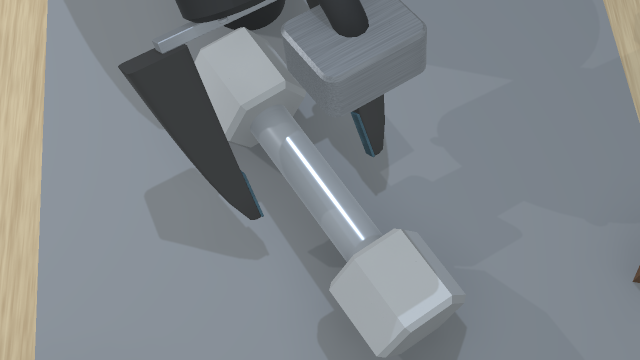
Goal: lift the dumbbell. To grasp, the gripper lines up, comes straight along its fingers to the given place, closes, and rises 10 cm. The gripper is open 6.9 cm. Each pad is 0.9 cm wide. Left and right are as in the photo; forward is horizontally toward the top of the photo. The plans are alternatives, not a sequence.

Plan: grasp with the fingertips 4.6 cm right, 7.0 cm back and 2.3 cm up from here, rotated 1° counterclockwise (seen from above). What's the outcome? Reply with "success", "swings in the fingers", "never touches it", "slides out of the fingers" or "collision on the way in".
slides out of the fingers

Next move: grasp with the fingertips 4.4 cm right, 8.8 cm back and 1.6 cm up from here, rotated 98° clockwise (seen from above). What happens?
A finger hits the dumbbell on the way in.

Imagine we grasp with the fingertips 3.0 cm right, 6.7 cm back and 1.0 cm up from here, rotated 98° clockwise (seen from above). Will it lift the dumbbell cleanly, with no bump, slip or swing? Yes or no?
No

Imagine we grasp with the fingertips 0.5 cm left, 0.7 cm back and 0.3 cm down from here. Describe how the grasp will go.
It's held firmly, and lifts cleanly.
